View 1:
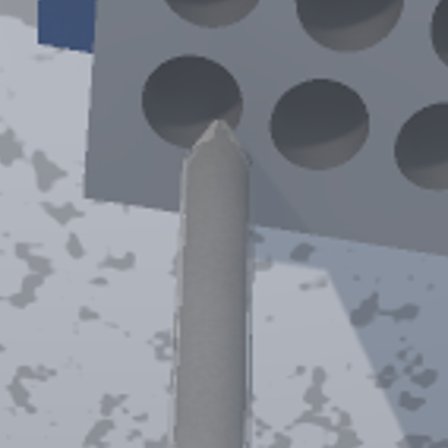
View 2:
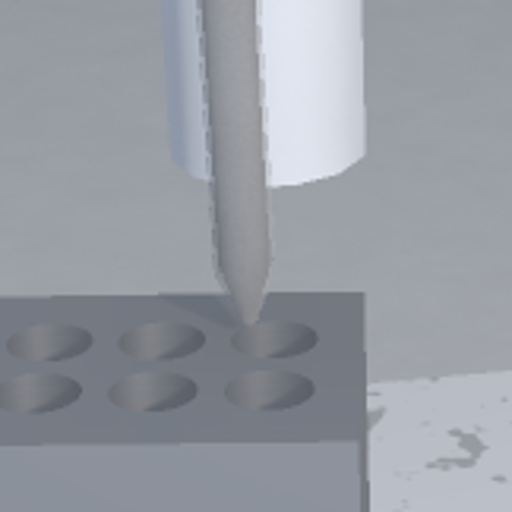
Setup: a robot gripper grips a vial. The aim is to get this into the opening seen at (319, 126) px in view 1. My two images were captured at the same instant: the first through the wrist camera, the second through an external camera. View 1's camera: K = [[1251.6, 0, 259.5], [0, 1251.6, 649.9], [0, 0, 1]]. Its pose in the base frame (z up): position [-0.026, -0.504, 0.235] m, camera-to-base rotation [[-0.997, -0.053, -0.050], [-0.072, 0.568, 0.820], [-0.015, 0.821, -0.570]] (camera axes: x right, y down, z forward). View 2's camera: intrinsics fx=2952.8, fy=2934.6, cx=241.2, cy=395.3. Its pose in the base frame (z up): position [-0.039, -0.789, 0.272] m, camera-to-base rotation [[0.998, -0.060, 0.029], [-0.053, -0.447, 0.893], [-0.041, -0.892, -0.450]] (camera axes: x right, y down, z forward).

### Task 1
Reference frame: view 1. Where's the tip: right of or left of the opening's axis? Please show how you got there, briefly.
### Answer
Tip at (220, 127), opening at (319, 126)
Gap along the axis ≈ 2.2 mm
Pushed straight in, it lands at (220, 116)
Its miss has a component of 99.2 px left
Scale that way ≈ 8.13 px/mm
Offset = 99.2 / 8.13 = 12.2 mm
So: left
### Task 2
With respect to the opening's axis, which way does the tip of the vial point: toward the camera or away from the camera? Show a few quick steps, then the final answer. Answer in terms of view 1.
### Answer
If it were straight, the vial would be seen about 33° from end-on
It's seen about 38° from end-on
Its tail end leans 38 - 33 = 5° away from the camera, so its tip points toward the camera
So: toward
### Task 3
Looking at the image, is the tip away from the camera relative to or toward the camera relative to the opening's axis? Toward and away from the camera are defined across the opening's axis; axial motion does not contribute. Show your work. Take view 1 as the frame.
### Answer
View 1: tip at (220, 127), opening at (319, 126)
View 2: tip at (248, 322), opening at (161, 341)
Let g be the gap along the axis, d the offset away from view 1's camera, and s the offset to the right in view 1
s ≈ -12.2 mm
In view 1 it looks -0.4 mm out along the axis: 0.54 g + 0.84 d + 0.06 s = -0.4
In view 2 it looks 1.9 mm out along the axis: 0.9 g + 0.43 d - 0.03 s = 1.9
Solving: g = 2.2 mm, d = -1.0 mm
So: toward
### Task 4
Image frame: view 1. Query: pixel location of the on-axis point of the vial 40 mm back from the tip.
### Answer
(211, 377)
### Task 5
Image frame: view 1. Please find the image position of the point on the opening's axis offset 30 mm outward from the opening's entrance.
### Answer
(323, 285)
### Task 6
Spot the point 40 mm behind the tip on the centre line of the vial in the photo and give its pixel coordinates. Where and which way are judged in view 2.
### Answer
(230, 46)
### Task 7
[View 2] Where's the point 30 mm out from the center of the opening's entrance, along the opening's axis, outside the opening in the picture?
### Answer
(150, 143)
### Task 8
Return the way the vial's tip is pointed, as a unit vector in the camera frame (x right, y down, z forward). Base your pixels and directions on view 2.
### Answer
[0.06, 0.93, 0.37]
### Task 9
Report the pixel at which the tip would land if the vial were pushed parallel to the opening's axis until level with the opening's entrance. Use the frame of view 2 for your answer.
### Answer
(248, 336)
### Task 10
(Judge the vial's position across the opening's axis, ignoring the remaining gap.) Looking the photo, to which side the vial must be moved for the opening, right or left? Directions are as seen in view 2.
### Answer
Left
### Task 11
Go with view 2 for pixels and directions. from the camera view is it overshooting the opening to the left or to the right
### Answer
to the right
